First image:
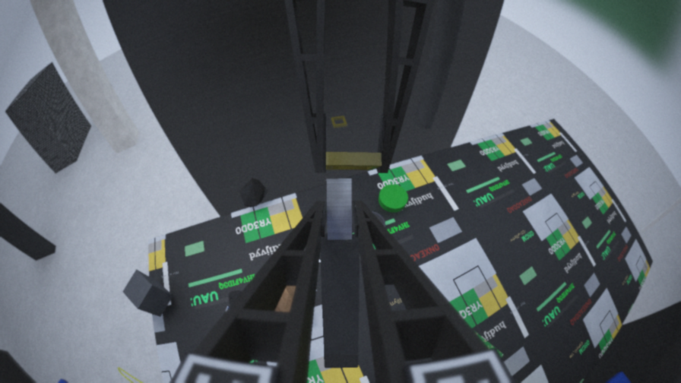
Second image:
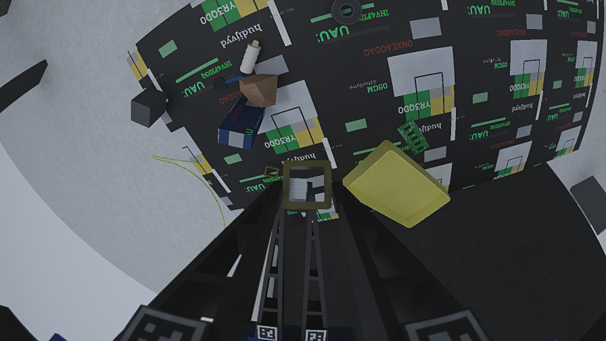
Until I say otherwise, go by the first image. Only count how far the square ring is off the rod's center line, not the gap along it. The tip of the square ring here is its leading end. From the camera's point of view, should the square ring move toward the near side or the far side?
Toward the near side.
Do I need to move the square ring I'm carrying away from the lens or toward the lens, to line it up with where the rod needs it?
I need to move it toward the lens.
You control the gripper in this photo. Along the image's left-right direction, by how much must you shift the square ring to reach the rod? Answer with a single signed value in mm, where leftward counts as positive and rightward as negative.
+7 mm
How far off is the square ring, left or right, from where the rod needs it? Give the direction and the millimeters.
7 mm right
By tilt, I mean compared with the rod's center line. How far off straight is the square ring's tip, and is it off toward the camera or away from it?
2°, toward the camera
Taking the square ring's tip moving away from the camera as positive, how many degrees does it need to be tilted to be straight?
2°
